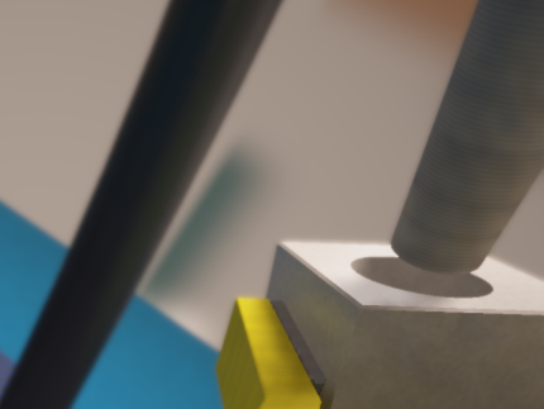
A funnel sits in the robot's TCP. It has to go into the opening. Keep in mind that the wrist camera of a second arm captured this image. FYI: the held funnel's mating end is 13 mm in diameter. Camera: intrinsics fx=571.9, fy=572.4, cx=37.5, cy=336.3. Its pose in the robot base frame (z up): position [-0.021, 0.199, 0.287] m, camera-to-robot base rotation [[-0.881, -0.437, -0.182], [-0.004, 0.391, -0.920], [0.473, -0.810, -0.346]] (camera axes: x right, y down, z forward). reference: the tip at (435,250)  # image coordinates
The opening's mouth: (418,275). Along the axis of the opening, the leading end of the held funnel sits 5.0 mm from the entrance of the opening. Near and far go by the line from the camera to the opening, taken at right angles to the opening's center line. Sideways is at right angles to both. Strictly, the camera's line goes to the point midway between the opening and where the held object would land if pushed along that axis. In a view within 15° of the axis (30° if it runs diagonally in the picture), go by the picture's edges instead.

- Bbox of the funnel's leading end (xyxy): [390, 229, 482, 274]
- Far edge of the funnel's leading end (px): (442,232)
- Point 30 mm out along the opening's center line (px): (499,33)
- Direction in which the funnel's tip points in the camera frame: [0.05, 0.74, 0.67]
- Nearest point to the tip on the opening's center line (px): (430,240)
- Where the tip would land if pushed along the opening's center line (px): (422,287)
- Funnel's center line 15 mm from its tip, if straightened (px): (477,127)
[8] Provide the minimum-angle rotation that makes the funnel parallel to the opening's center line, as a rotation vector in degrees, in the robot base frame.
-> [15, -4, -7]
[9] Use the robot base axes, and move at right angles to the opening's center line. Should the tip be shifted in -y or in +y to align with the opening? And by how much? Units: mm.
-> 4.9 mm -y
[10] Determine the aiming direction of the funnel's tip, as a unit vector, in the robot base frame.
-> [-0.49, -0.33, -0.81]
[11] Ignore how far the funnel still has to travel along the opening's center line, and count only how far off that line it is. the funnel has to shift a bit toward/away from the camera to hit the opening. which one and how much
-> away, 5.4 mm
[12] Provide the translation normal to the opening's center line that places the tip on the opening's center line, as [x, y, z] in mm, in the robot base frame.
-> [-2.0, -4.9, 1.3]
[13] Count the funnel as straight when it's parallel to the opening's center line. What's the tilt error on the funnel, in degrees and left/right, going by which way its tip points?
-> 6° left
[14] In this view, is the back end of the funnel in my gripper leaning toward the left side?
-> No
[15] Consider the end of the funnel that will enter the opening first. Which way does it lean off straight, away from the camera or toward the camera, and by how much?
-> Away from the camera, 16°
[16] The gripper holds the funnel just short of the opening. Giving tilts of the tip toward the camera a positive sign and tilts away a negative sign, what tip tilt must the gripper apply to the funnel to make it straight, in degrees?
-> +16°
